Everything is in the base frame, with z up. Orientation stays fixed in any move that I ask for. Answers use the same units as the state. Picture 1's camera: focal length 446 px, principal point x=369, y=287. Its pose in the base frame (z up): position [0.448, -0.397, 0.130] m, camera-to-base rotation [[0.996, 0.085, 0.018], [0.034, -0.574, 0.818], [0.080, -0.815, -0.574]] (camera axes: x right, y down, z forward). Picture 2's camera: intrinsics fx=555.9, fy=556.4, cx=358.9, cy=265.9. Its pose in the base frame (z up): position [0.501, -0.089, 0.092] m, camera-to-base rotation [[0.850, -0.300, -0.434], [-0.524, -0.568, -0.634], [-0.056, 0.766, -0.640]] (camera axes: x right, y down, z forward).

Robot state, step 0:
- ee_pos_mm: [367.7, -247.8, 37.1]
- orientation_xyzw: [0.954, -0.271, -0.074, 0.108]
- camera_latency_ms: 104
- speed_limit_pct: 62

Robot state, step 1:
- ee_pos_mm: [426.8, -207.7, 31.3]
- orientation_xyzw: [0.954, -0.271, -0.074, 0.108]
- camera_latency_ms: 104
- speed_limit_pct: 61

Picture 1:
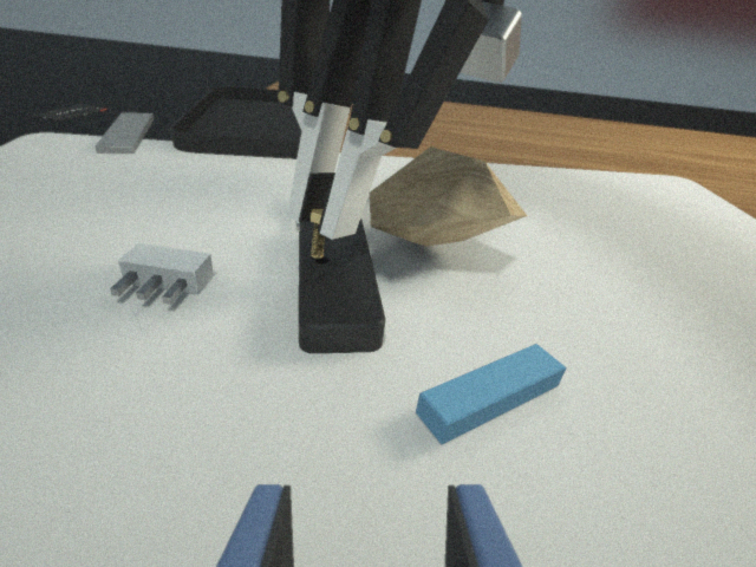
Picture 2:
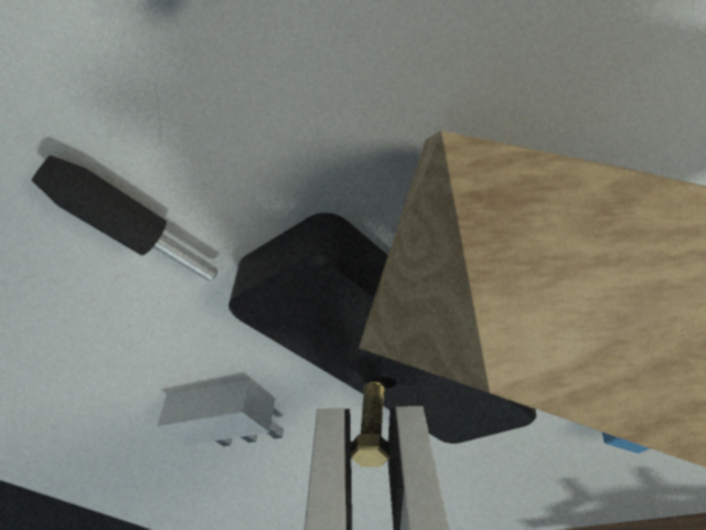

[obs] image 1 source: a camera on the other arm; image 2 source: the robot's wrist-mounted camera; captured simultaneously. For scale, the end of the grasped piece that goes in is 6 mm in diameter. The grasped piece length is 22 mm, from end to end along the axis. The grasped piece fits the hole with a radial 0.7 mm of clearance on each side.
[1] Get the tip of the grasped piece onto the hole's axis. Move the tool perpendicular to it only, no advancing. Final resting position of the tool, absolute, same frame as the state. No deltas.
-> [429.4, -208.8, 31.3]
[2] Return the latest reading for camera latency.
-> 104 ms
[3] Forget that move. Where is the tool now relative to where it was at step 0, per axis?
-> [59.1, 40.1, -5.8]
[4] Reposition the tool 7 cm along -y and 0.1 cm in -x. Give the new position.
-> [425.8, -277.7, 31.3]
